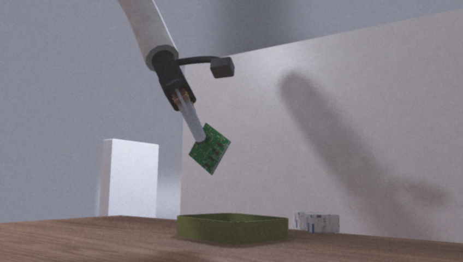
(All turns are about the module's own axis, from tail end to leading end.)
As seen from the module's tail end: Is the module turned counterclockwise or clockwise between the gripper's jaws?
Clockwise

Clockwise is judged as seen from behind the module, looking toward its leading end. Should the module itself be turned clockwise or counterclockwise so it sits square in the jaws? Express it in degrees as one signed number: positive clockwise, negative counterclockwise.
-30.5

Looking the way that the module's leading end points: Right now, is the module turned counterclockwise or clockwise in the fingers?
Clockwise

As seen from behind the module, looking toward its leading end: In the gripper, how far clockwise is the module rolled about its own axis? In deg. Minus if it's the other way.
+30.5
